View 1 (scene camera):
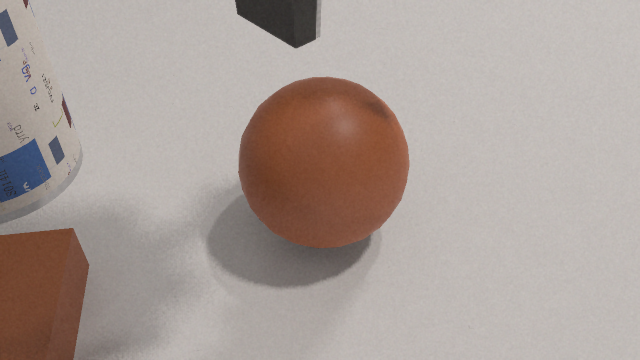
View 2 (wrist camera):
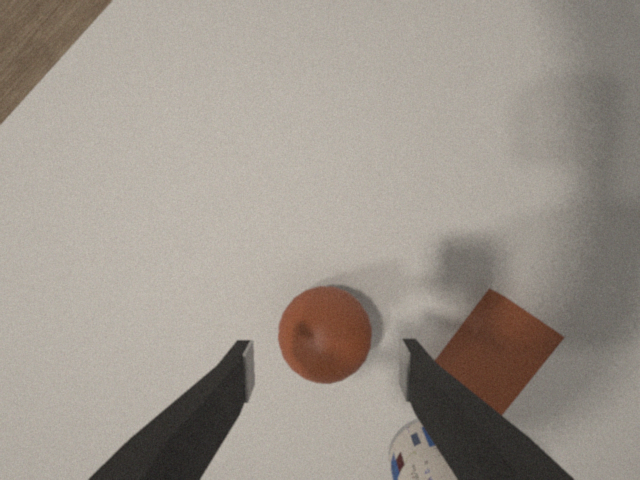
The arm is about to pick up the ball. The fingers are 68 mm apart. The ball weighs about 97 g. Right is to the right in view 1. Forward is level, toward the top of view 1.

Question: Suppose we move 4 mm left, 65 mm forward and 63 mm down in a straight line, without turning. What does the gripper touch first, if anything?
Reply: The ball
